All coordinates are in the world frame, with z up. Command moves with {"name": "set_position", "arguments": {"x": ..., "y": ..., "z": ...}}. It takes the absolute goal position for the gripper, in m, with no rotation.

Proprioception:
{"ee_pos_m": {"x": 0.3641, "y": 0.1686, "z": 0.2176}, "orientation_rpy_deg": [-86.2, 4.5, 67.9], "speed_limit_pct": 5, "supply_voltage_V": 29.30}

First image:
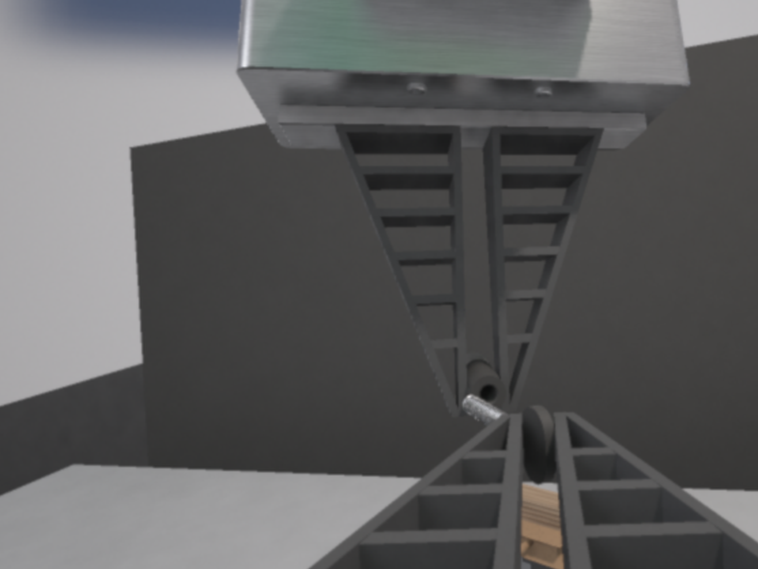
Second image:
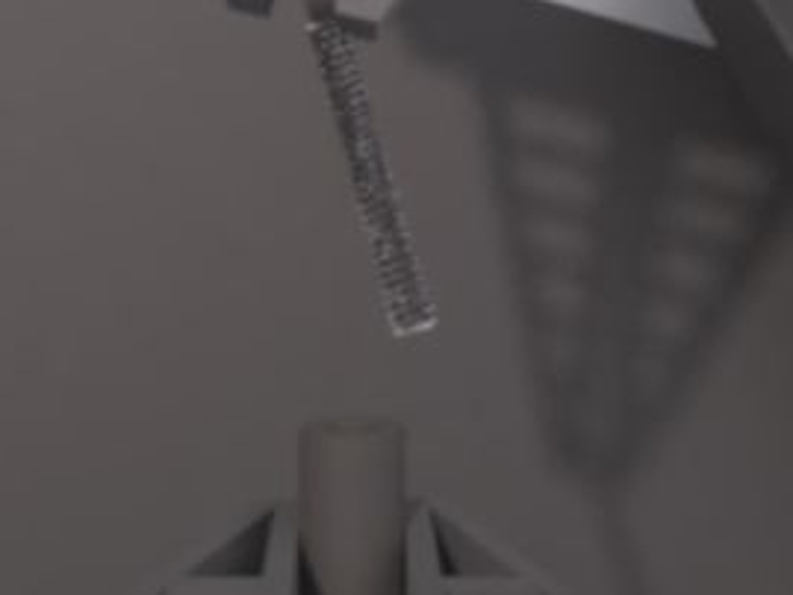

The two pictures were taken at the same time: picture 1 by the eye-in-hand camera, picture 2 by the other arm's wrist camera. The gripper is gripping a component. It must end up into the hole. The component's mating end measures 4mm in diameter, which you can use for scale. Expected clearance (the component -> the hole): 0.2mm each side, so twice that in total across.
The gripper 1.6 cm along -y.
{"name": "set_position", "arguments": {"x": 0.3641, "y": 0.1526, "z": 0.2176}}
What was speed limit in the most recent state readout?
5%
